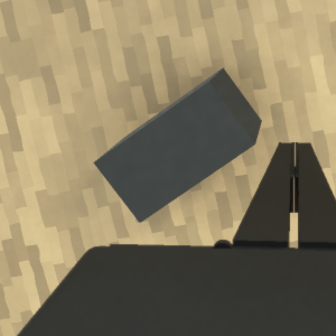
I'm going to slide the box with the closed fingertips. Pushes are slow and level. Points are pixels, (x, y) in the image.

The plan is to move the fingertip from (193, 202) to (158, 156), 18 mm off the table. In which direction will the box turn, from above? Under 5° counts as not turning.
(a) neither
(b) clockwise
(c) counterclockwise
b
